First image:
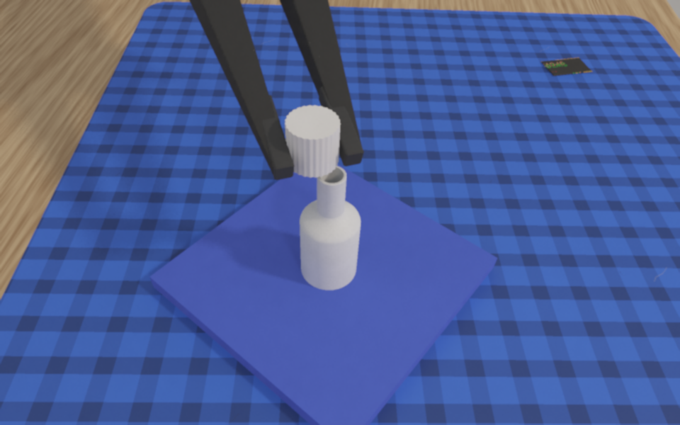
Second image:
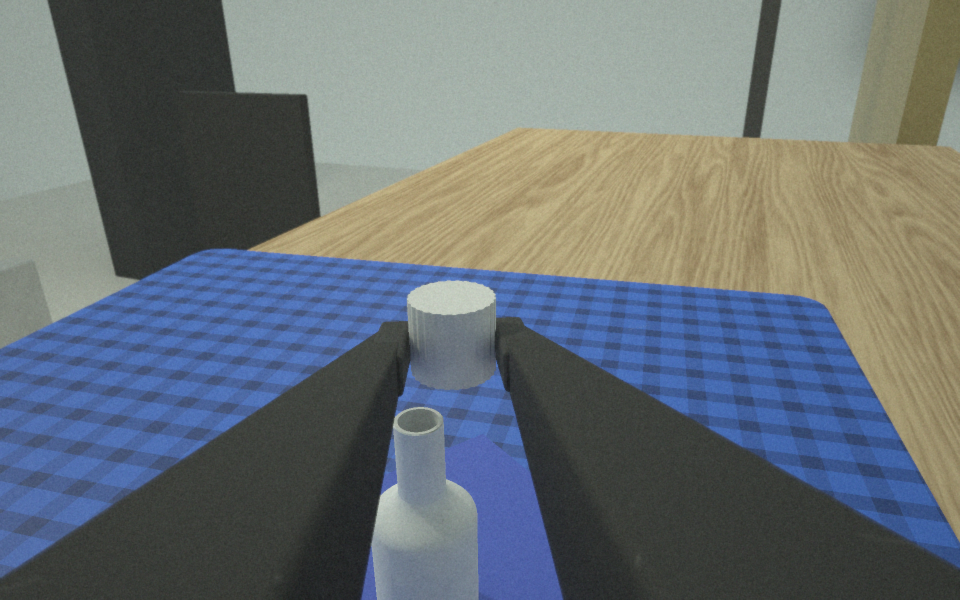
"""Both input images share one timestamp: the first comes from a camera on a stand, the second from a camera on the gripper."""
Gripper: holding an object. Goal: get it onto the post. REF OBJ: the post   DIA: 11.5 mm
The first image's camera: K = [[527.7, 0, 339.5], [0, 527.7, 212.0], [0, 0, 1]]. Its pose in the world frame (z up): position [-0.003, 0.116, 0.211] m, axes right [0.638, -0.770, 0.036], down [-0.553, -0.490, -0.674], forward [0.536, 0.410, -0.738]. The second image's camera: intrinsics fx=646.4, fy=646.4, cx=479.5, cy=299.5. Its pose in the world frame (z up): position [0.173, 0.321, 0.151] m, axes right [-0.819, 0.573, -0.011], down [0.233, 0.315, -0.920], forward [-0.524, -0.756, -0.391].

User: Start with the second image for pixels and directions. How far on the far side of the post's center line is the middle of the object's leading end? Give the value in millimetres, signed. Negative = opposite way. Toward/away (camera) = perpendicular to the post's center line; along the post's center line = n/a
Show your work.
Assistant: The second image: bottom at (453,368), post at (418,420)
The first image: bottom at (312,159), post at (331,174)
Let g be the gap along the axis, d the offset away from the second image's camera, and s the offset to the right in the second image
s ≈ 8.5 mm
In the second image it looks 10.9 mm out along the axis: 0.84 g + 0.55 d - 0.02 s = 10.9
In the first image it looks 5.3 mm out along the axis: 0.73 g - 0.64 d - 0.25 s = 5.3
Solving: g = 11.9 mm, d = 2.0 mm
Answer: 2.0

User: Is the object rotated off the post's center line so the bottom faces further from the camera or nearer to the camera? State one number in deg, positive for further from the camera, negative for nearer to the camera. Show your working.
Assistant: Bottom at (453,368)
10 mm back along its center line: (452,327)
If it were straight, that would be at (452,327)
The difference has a component of 0.0 px nearer to the camera
At about 1.98 px/mm, that's 0.0 / 1.98 = 0.0 mm
Its back end leans asin(0.0 / 10) = 0° that way
Answer: 0

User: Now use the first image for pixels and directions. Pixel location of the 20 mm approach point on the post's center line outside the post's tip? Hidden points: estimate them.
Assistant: (333,134)

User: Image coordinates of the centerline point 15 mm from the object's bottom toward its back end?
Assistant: (312,127)

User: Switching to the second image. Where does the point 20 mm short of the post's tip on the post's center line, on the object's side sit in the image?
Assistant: (413,341)

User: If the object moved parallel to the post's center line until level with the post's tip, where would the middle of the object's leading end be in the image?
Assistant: (455,413)

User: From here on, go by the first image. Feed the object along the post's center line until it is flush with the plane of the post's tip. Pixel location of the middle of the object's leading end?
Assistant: (312,182)

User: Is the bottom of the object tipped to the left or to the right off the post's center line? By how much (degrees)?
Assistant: 0°
